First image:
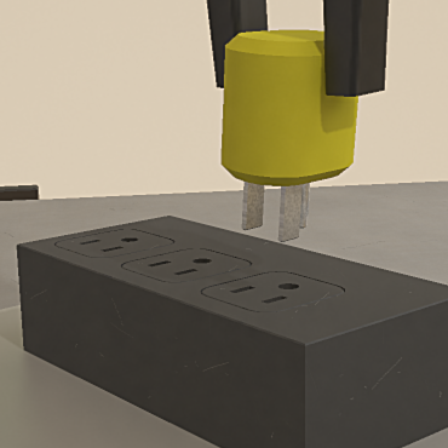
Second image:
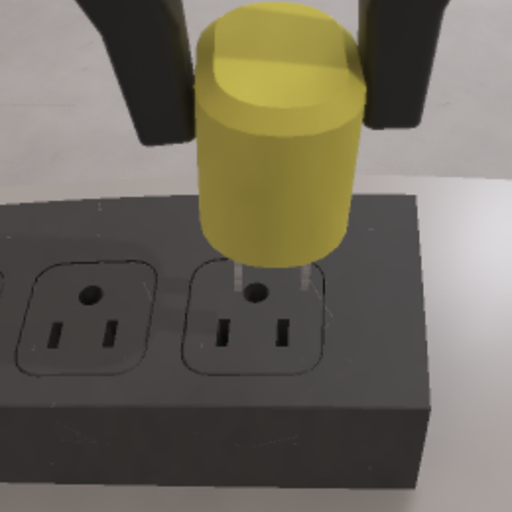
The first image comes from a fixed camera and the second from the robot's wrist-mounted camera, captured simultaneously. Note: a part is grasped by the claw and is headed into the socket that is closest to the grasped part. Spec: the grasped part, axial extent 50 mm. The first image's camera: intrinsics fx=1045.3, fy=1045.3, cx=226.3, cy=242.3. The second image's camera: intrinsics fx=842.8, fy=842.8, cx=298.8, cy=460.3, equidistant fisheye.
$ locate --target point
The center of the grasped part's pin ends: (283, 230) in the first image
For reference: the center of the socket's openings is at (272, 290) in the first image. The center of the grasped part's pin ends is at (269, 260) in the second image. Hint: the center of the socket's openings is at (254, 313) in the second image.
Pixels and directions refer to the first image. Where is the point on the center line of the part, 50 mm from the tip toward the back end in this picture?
(295, 35)
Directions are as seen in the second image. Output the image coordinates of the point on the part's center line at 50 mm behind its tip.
(279, 50)
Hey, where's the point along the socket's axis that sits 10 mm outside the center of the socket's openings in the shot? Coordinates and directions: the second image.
(250, 283)
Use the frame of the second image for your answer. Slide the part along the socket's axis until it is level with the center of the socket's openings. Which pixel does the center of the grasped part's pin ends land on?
(274, 313)
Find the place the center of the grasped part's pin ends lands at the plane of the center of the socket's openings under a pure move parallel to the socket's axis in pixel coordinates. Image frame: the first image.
(283, 294)
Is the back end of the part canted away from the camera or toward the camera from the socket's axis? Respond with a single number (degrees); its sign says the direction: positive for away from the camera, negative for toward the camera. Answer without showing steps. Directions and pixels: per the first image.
-4
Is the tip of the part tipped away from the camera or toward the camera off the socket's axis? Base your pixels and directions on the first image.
Away
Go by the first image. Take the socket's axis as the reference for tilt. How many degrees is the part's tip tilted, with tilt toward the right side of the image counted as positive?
-4°
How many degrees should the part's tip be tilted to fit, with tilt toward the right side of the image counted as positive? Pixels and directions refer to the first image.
4°
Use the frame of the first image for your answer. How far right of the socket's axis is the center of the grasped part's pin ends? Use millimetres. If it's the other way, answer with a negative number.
3.0
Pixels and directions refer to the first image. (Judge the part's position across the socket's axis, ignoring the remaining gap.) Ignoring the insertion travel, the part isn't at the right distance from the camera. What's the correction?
Move it farther from the camera.
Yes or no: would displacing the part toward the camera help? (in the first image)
No
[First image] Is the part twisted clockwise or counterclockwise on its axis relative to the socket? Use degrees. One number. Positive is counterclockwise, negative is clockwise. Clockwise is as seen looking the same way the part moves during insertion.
5
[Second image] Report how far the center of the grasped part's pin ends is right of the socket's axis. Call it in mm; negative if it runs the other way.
4.3
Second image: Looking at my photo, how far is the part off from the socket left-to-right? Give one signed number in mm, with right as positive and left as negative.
+4.3 mm
